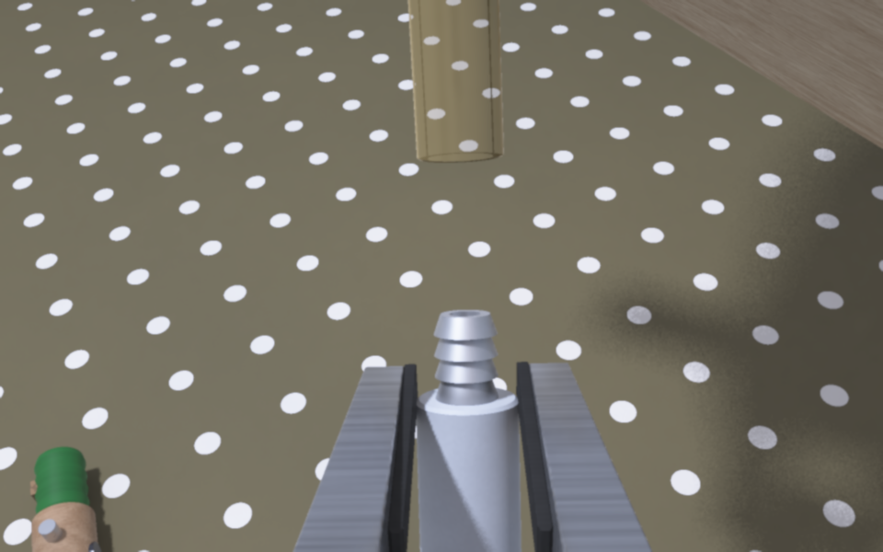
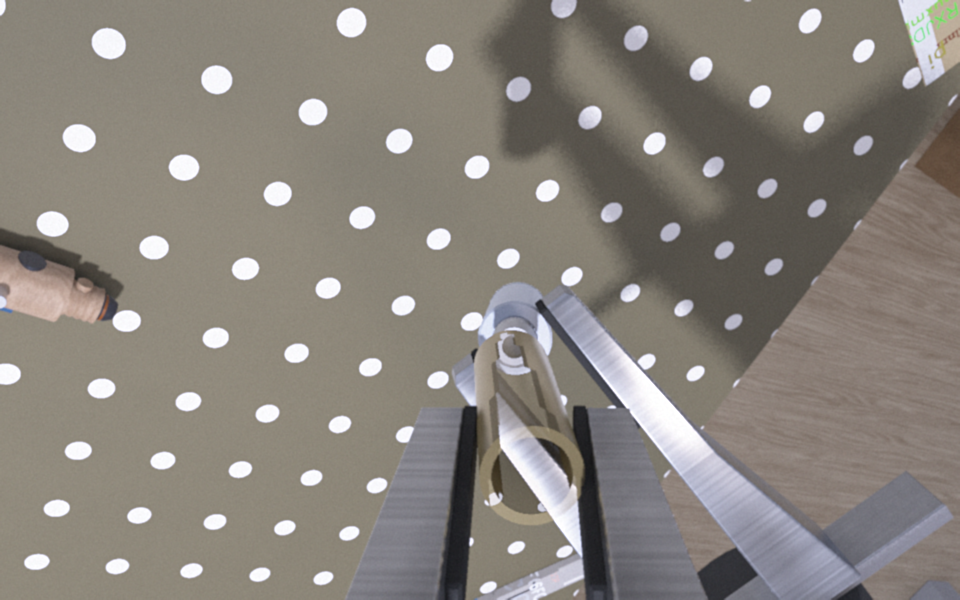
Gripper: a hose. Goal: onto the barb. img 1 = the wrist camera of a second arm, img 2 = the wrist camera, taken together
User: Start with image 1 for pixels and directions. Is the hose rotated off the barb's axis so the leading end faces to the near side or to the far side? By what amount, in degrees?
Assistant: 8.2° to the far side
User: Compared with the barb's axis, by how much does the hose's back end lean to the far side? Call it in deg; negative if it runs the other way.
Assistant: -8.2
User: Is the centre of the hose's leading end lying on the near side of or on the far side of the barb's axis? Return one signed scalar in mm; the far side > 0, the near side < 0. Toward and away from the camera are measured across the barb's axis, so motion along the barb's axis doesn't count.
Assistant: 0
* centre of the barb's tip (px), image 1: x=465, y=313
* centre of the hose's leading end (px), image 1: x=460, y=157
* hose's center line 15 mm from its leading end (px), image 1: x=456, y=64
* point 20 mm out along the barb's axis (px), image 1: x=462, y=195
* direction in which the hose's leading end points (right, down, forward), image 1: [0.05, 0.97, 0.25]
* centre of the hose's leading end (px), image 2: x=511, y=365
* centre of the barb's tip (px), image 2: x=514, y=346
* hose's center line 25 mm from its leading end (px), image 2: x=519, y=407
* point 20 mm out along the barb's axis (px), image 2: x=512, y=360
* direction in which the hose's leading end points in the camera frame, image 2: [-0.02, -0.21, 0.98]
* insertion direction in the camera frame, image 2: [0.05, -0.09, 0.99]
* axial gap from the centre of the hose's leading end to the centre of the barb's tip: 26 mm
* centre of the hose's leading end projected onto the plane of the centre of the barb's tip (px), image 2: x=513, y=346
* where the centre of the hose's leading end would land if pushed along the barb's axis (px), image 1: x=464, y=313
